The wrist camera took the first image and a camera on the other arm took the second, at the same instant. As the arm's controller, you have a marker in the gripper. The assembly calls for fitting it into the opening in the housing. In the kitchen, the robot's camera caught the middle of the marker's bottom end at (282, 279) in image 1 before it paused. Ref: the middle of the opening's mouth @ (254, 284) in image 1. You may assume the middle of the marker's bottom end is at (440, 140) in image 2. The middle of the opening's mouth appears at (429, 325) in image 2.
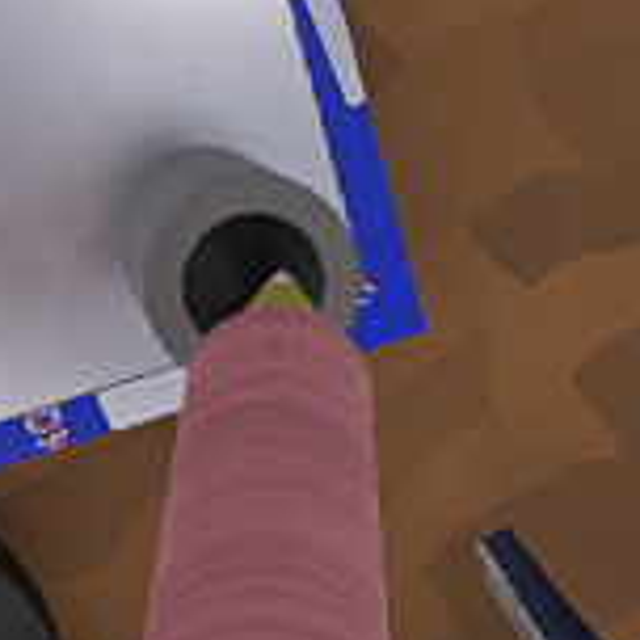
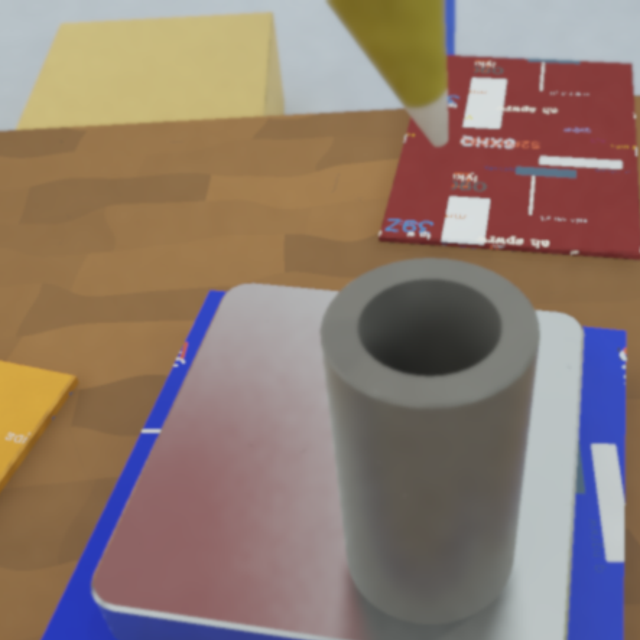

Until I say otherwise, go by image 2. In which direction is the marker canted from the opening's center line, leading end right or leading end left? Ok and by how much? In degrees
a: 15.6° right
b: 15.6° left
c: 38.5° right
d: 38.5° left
a
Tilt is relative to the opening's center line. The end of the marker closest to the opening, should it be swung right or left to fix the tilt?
It should be swung left.
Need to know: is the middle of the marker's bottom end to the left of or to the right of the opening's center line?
Right
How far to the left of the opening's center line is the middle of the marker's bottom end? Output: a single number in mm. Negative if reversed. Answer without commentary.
-1
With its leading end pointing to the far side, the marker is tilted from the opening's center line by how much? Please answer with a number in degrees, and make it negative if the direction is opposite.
8.3
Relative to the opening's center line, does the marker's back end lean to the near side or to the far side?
Near side
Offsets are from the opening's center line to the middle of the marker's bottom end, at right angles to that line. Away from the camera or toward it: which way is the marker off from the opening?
away
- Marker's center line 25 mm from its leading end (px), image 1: (278, 372)
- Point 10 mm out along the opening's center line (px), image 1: (266, 297)
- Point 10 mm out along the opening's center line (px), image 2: (429, 266)
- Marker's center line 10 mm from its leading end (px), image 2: (416, 71)
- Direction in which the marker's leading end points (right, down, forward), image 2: [0.30, 0.56, 0.77]
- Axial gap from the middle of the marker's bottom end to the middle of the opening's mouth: 25 mm
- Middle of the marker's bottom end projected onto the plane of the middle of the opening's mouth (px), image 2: (438, 302)
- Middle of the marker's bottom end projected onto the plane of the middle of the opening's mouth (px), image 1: (248, 250)
